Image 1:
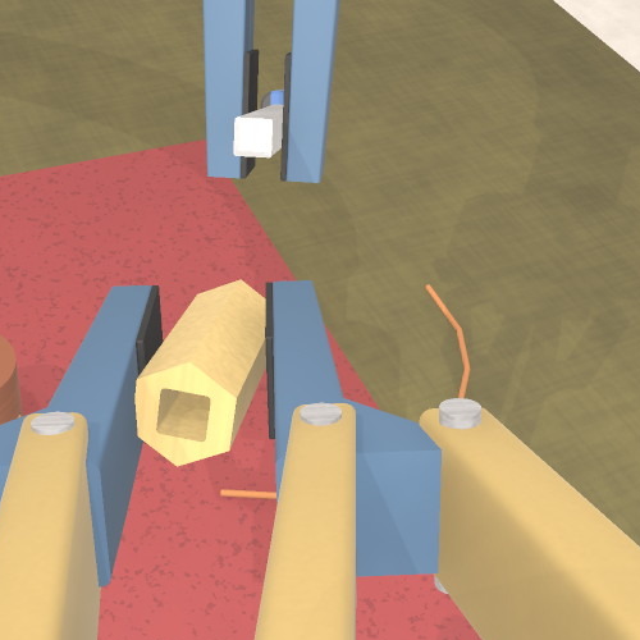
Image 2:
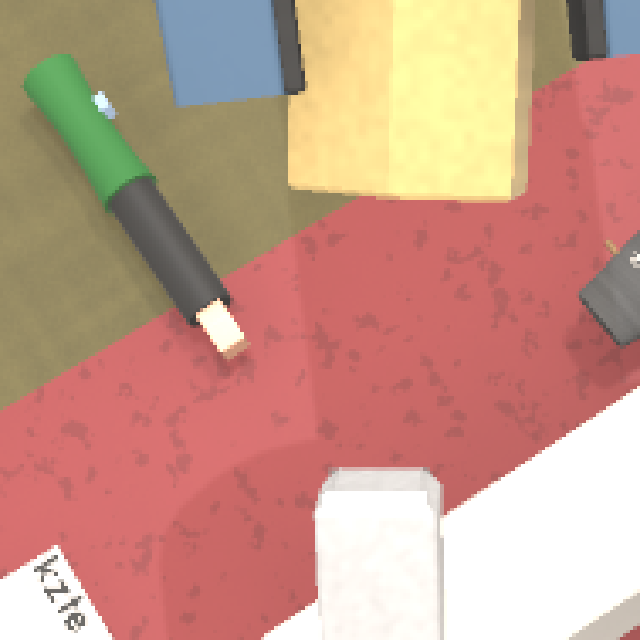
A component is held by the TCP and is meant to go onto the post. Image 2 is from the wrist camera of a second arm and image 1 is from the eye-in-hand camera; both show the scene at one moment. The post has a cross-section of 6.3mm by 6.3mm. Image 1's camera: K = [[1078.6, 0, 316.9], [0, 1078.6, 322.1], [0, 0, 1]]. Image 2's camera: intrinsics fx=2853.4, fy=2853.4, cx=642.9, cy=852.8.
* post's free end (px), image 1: (252, 138)
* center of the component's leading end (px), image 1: (235, 323)
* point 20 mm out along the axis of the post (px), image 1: (237, 146)
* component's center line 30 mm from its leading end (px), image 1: (193, 398)
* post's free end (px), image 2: (377, 480)
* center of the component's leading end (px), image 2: (409, 191)
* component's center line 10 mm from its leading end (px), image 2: (414, 19)
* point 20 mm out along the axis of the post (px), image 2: (361, 89)
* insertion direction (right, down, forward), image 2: [0.00, 0.92, 0.40]
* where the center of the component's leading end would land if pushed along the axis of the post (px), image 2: (414, 349)
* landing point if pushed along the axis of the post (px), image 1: (242, 310)
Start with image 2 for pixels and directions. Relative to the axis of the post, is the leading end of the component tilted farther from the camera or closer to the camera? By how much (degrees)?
closer, 7°
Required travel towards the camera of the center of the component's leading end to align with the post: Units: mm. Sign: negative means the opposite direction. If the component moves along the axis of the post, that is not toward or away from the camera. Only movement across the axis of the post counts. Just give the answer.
29.1
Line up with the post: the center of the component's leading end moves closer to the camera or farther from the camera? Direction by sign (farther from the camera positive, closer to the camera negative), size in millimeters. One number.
-29.1
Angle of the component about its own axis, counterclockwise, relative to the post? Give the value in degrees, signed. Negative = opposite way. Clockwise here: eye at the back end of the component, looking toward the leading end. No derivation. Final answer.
-6
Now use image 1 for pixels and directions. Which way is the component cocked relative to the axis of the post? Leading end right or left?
right
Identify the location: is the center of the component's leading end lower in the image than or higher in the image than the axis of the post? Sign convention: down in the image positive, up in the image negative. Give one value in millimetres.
29.1
